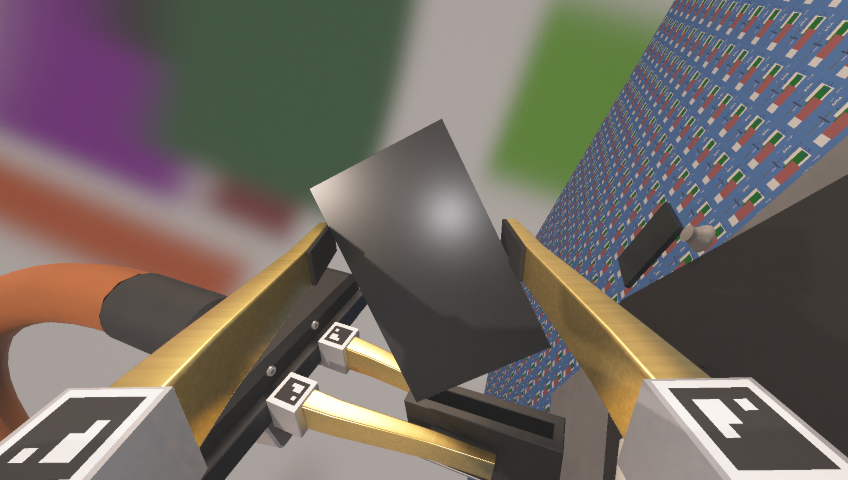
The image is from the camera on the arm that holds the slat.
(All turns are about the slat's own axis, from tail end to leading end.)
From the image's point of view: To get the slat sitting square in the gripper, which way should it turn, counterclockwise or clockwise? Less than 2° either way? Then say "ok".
counterclockwise
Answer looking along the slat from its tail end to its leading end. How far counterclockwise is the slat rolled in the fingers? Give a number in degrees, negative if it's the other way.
-6
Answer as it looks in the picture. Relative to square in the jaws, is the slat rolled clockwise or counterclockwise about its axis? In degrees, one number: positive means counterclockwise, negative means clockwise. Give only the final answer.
-6
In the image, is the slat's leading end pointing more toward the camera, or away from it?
away
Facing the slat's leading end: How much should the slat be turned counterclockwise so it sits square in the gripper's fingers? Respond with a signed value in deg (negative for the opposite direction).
-6
